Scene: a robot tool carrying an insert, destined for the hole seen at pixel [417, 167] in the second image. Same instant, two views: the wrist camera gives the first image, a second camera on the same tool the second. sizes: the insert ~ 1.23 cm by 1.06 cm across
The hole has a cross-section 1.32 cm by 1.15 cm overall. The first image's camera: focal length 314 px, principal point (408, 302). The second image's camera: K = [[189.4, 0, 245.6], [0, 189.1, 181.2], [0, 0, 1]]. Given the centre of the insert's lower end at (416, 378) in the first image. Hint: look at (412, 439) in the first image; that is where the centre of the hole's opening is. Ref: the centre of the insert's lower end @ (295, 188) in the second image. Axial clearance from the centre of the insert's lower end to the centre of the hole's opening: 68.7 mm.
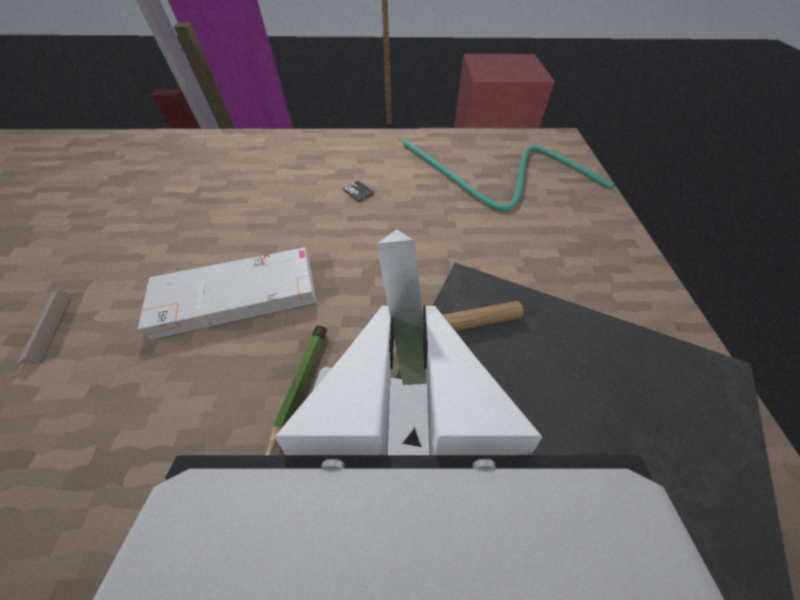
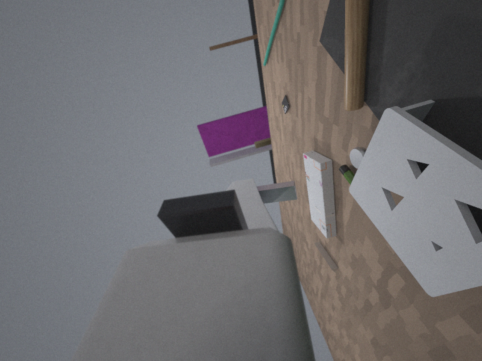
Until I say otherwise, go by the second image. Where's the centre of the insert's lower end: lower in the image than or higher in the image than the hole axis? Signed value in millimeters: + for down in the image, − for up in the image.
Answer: -8.7
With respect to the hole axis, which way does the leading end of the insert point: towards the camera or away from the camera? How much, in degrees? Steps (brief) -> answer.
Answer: If it were straight, the insert would be seen about 74° from end-on
It's seen about 93° from end-on
Its tail end leans 93 - 74 = 19° away from the camera, so its leading end points towards the camera
=> towards, 19 degrees
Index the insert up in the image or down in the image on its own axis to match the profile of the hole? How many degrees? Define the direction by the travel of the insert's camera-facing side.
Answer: down, 10 degrees
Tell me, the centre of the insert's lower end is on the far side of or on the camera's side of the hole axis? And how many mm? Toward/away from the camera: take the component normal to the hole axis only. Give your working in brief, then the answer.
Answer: Leading end at (295, 188), hole at (417, 167)
Gap along the axis ≈ 68.7 mm
Pushed straight in, it lands at (400, 157)
Its miss has a component of 10.8 px away from the camera
Scale that way ≈ 1.47 px/mm
Offset = 10.8 / 1.47 = 7.3 mm
=> far side, 7.3 mm
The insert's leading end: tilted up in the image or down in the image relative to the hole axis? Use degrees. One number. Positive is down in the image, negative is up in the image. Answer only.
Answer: +10
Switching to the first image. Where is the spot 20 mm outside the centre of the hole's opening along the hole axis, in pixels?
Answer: (413, 431)
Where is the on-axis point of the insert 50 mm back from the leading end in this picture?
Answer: (403, 287)
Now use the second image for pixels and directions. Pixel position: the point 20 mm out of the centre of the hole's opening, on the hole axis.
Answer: (384, 177)
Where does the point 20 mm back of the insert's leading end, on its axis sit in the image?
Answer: (263, 193)
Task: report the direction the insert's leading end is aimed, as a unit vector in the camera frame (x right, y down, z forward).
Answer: [0.94, -0.15, -0.29]
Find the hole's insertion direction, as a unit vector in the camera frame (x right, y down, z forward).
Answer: [0.96, -0.28, 0.04]
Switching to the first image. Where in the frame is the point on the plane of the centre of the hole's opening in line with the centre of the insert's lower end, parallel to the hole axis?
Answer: (412, 419)
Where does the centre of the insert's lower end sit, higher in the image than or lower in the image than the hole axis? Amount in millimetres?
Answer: higher, 11.4 mm
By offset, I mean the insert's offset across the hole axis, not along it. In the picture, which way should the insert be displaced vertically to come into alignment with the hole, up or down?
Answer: Down
